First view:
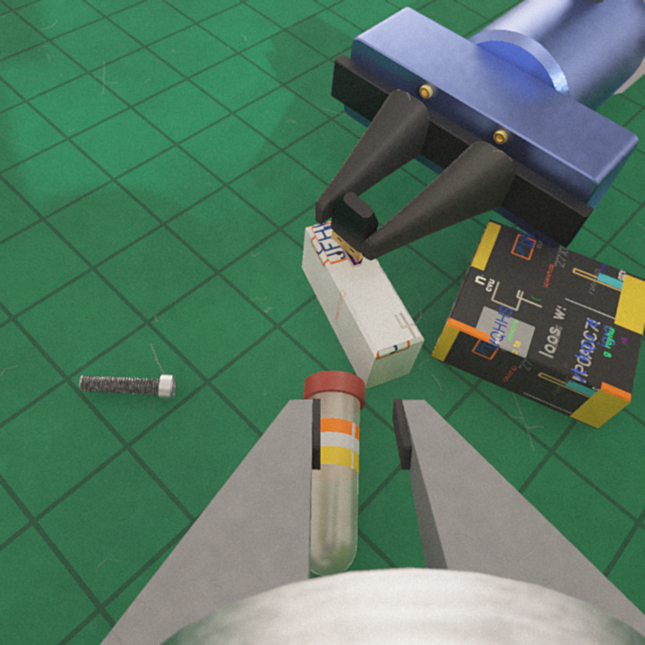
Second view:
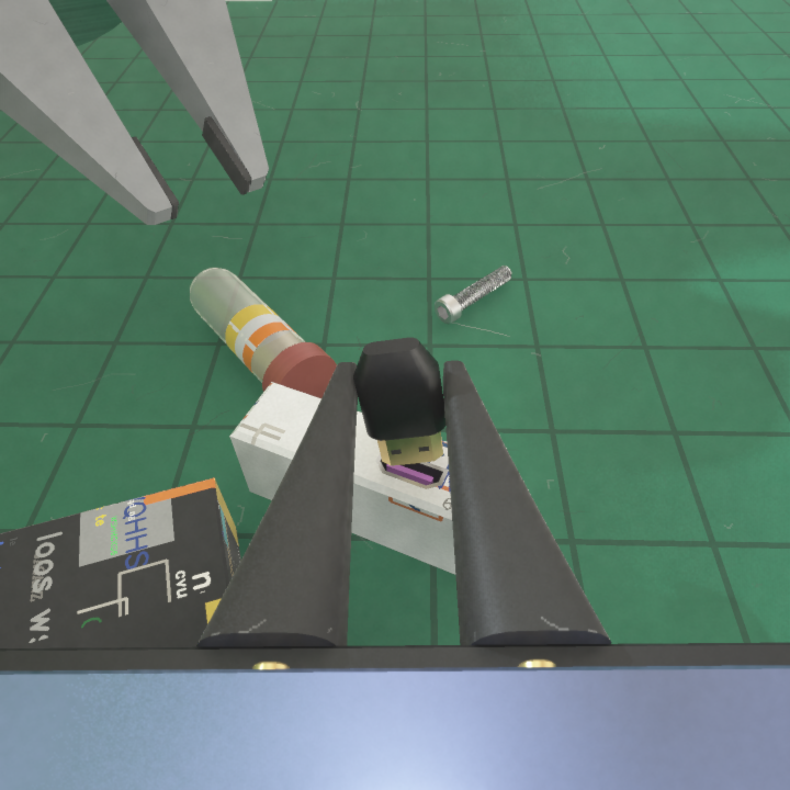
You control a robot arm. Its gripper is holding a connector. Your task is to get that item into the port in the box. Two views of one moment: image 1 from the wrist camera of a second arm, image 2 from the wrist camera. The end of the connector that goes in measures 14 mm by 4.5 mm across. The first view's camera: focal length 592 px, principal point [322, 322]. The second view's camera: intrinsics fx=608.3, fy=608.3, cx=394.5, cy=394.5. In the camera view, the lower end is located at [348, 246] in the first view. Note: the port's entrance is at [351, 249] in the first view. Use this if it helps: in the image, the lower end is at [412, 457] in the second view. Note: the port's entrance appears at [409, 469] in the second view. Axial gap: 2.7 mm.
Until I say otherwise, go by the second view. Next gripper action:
Swing the connector's tail end 8 degrees right and 11 degrees toward the camera, pivoting on its lower end. Twist it 24 degrees clockwise, as seen from its tail end. Shift the connector 0.6 mm left and 1.5 mm toward the camera. Then push it straight in.
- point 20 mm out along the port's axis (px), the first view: [358, 213]
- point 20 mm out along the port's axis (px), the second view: [410, 414]
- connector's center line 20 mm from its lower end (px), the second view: [399, 387]
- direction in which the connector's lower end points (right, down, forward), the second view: [0.16, 0.78, 0.60]
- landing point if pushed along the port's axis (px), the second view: [412, 464]
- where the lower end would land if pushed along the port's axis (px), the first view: [347, 250]
